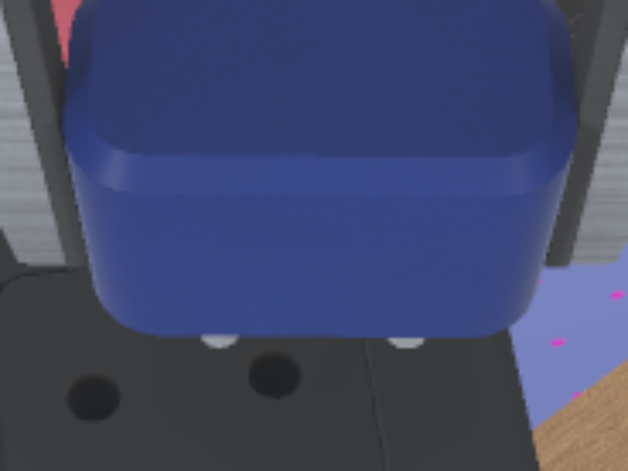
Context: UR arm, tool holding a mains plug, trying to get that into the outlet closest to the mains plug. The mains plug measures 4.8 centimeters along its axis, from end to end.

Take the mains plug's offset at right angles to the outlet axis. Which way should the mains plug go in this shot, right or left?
It should go left.

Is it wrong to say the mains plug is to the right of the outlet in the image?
No

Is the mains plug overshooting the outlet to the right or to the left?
right

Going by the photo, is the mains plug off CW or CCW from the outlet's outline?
It's off 8° CW.

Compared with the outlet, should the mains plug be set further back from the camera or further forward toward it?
Further forward
